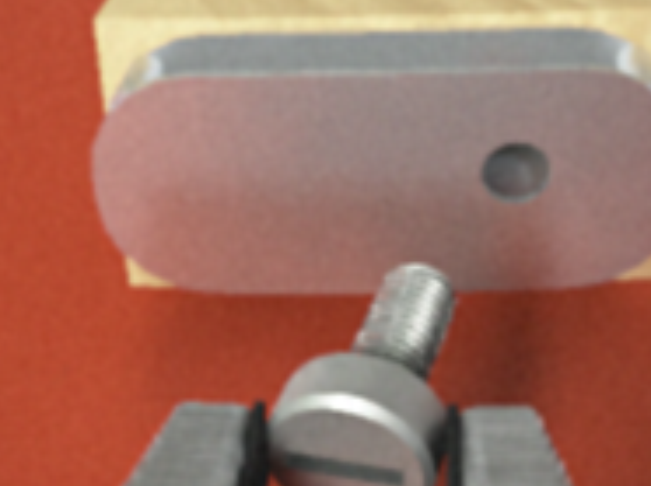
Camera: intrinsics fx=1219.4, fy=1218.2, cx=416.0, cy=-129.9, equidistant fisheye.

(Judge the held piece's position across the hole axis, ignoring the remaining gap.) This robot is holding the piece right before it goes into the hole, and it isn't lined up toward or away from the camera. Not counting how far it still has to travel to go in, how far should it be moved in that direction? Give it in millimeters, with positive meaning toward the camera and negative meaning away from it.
-7.6 mm
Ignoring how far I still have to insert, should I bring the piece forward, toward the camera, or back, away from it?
I should bring it back.
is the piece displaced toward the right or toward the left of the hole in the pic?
toward the left
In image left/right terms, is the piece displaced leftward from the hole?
Yes
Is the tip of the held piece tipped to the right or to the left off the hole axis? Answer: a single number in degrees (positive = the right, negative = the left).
13
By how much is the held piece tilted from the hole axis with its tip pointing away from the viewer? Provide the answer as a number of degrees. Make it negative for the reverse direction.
1
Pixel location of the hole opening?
(516, 173)
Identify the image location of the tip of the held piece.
(419, 294)
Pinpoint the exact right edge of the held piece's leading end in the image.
(456, 296)
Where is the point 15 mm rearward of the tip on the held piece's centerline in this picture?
(382, 381)
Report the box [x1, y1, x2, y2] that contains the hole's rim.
[481, 142, 551, 203]
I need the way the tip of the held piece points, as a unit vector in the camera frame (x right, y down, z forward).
[0.23, -0.24, 0.94]
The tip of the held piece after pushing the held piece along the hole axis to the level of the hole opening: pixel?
(418, 130)
